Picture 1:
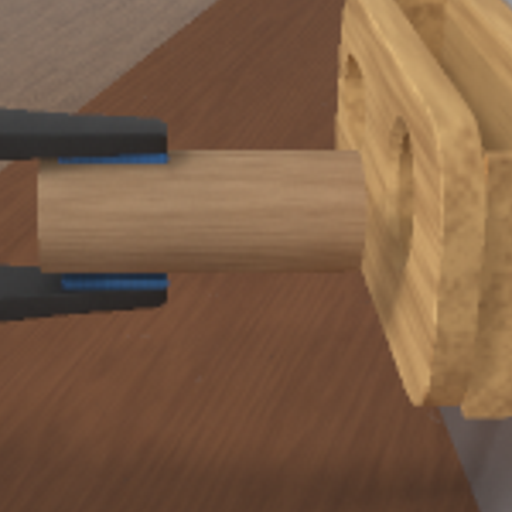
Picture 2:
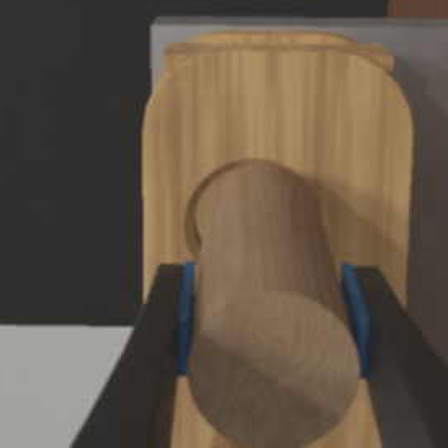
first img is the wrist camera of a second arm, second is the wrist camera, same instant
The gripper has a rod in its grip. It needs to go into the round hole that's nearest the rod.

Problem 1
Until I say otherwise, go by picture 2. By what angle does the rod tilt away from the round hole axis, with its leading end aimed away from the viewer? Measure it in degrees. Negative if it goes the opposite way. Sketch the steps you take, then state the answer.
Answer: If it were straight, the rod would be seen about 20° from end-on
It's seen about 20° from end-on
Its back end leans 20 - 20 = 0°
Answer: 0

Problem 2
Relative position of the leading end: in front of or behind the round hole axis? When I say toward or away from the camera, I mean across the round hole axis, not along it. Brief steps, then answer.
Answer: Picture 2: leading end at [262, 218], round hole at [254, 226]
Picture 1: leading end at [356, 211], round hole at [399, 194]
Let g be the gap along the axis, d the offset away from picture 2's camera, and s the offset to the right in picture 2
s ≈ 1.8 mm
In picture 2 it looks -1.4 mm out along the axis: 0.35 g + 0.94 d - 0.01 s = -1.4
In picture 1 it looks 7.8 mm out along the axis: 0.98 g + 0.17 d + 0.05 s = 7.8
Solving: g = 8.7 mm, d = -4.7 mm
Answer: in front

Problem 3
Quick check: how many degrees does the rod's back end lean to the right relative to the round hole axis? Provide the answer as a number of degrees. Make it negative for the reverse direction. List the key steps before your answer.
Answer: Leading end at [262, 218]
50 mm back along its center line: [271, 344]
If it were straight, that would be at [275, 345]
The difference has a component of 3.7 px to the left
At about 7.25 px/mm, that's 3.7 / 7.25 = 0.5 mm
Its back end leans asin(0.5 / 50) = 1° that way, so its leading end points to the right
Answer: -1

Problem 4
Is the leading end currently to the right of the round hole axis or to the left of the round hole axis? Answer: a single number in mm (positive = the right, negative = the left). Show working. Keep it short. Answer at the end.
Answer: Leading end at [262, 218], round hole at [254, 226]
Gap along the axis ≈ 8.7 mm
Pushed straight in, it lands at [261, 203]
Its miss has a component of 8.6 px to the right
Scale that way ≈ 4.9 px/mm
Offset = 8.6 / 4.9 = 1.8 mm
Answer: 1.8

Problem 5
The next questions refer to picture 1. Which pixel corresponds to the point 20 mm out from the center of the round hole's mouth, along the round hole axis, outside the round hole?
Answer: [292, 195]

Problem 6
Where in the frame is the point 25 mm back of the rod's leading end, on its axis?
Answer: [220, 211]

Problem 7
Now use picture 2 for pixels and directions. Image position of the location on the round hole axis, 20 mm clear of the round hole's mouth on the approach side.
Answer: [257, 266]

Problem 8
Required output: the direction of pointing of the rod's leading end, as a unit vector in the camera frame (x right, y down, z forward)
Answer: [0.02, -0.17, 0.99]

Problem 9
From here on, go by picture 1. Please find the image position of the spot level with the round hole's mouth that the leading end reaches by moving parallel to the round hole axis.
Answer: [403, 210]
